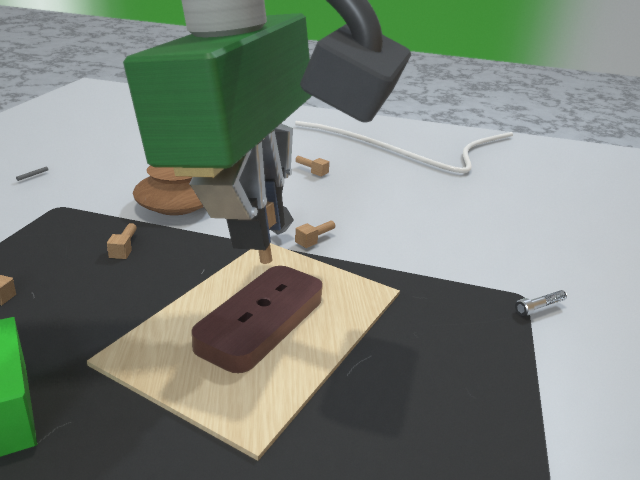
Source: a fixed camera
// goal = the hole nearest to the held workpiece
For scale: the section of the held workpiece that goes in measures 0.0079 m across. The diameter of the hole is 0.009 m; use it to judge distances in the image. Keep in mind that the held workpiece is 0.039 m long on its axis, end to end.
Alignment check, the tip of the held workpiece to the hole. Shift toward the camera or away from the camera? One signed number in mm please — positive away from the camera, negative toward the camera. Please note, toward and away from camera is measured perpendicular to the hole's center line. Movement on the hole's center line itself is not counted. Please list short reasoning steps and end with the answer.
Tip at (266, 260), hole at (263, 301)
Gap along the axis ≈ 32.2 mm
Pushed straight in, it lands at (264, 302)
Its miss has a component of 0.2 px toward the camera
Scale that way ≈ 0.88 px/mm
Offset = 0.2 / 0.88 = 0.2 mm
So: +0.2
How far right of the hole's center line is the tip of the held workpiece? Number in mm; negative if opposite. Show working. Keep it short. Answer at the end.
Tip at (266, 260), hole at (263, 301)
Gap along the axis ≈ 32.2 mm
Pushed straight in, it lands at (264, 302)
Its miss has a component of 1.0 px right
Scale that way ≈ 1.51 px/mm
Offset = 1.0 / 1.51 = 0.7 mm
So: +0.7
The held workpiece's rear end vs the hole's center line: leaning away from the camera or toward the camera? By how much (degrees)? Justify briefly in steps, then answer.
If it were straight, the held workpiece would be seen about 58° from end-on
It's seen about 61° from end-on
Its rear end leans 61 - 58 = 3° away from the camera, so its tip points toward the camera
So: 3° away
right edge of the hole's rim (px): (270, 302)
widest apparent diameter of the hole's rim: 14 px
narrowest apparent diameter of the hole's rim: 8 px
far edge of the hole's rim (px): (264, 297)
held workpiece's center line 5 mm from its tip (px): (265, 253)
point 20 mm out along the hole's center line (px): (264, 276)
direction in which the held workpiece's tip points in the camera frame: [0.09, 0.89, 0.46]
